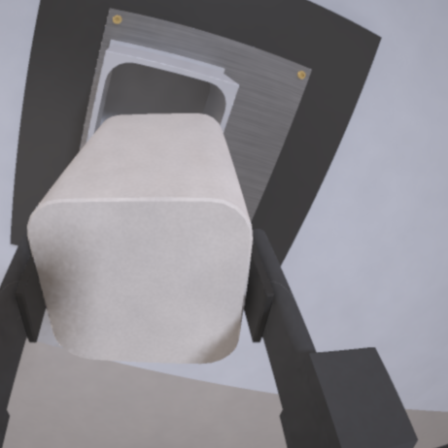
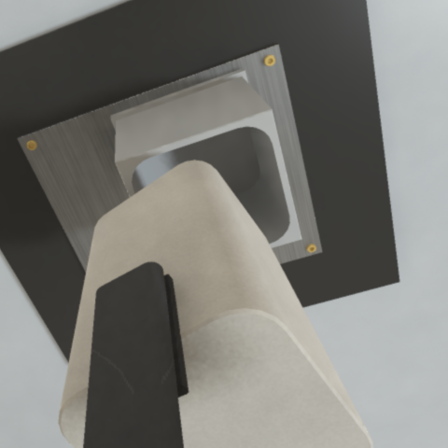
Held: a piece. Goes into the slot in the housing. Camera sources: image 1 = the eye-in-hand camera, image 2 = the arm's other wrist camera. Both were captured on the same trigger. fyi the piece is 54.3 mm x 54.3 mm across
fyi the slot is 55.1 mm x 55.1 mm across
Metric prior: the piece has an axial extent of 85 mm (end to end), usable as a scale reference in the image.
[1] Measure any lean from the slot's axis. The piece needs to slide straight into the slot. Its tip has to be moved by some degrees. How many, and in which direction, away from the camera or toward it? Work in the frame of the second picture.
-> 6.0 degrees, toward the camera.
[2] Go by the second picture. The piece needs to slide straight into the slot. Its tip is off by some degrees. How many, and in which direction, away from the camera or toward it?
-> 6.0 degrees, away from the camera.
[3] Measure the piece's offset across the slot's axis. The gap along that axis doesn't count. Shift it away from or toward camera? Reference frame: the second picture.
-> Toward
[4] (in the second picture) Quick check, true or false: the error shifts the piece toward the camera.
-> False
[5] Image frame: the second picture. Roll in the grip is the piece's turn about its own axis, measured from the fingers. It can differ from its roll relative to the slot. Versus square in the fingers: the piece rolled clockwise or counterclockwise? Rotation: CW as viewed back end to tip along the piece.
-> counterclockwise
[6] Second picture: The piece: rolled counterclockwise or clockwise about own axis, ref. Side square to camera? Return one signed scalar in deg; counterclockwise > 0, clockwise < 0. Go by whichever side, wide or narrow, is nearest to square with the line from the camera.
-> 26.0
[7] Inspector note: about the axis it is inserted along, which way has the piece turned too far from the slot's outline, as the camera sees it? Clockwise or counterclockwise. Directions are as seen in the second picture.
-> counterclockwise
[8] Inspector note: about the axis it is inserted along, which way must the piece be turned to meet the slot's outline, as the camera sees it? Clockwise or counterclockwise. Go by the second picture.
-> clockwise
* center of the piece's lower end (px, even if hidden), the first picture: (161, 172)
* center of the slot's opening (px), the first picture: (156, 129)
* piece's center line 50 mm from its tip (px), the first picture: (151, 227)
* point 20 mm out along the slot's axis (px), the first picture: (158, 142)
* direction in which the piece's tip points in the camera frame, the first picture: [0.10, -0.55, 0.83]
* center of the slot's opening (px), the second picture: (212, 202)
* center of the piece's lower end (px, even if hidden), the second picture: (181, 242)
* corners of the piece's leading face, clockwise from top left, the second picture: (85, 228), (200, 150), (276, 255), (165, 319)
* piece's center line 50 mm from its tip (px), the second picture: (196, 328)
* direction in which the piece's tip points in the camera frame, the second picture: [0.04, -0.37, 0.93]
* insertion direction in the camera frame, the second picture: [0.00, -0.46, 0.89]
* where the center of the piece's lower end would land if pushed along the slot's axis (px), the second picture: (178, 226)
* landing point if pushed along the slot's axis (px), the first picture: (160, 163)
